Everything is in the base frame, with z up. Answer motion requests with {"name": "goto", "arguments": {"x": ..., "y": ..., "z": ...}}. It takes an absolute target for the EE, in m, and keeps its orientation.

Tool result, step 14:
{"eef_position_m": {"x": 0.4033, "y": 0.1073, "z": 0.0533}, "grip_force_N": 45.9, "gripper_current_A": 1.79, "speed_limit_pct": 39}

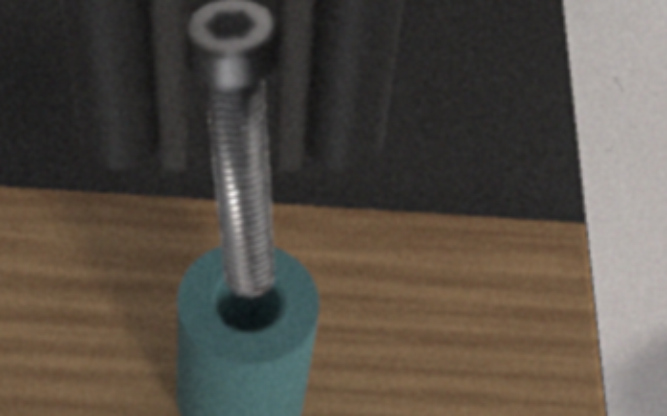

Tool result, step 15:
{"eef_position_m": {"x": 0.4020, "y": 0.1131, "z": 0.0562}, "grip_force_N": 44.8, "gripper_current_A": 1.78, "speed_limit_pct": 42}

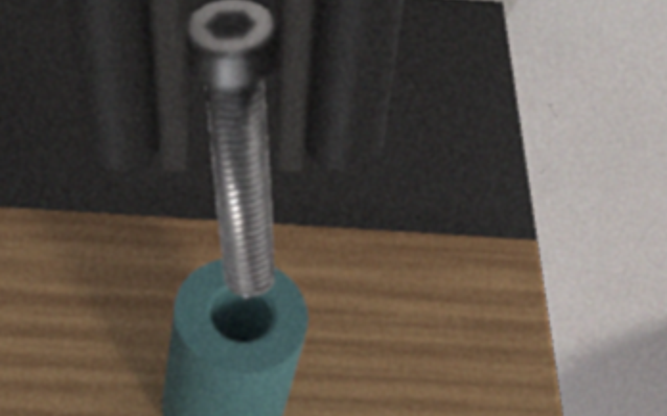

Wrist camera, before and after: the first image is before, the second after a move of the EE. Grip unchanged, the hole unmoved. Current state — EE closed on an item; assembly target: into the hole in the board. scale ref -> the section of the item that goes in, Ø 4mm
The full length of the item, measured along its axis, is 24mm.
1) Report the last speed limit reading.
42%

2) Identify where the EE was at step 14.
{"x": 0.4033, "y": 0.1073, "z": 0.0533}

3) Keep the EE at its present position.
{"name": "goto", "arguments": {"x": 0.4020, "y": 0.1131, "z": 0.0562}}
